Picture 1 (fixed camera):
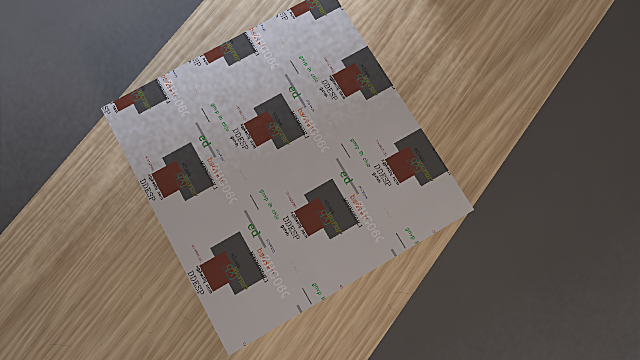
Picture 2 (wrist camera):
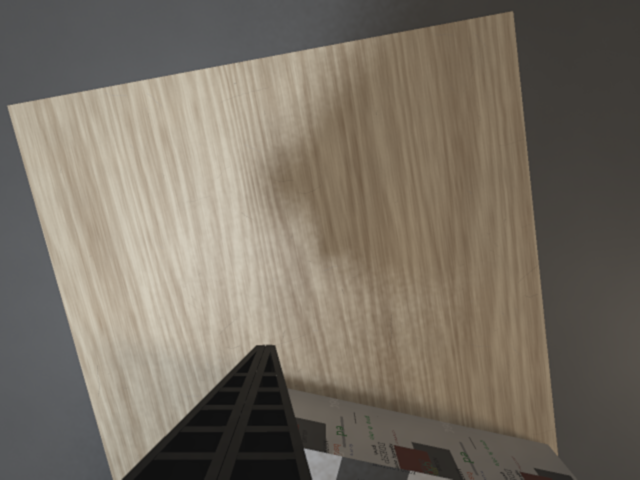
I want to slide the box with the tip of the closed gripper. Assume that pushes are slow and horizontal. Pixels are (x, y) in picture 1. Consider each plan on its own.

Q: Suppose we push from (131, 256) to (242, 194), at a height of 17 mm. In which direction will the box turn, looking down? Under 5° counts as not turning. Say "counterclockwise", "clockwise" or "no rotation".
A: no rotation

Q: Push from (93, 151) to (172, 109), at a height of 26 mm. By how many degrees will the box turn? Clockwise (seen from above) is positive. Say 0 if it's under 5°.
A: 14

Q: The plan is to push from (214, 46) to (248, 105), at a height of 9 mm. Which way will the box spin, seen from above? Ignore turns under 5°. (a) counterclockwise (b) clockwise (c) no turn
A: c

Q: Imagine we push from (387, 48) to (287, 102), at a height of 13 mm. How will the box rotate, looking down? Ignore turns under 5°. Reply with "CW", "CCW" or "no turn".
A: CCW

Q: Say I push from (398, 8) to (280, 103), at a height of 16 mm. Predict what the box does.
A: It slides, and turns counterclockwise by about 20° (seen from above).

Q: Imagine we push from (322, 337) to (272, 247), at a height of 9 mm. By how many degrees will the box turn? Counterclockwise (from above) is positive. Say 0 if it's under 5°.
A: -12
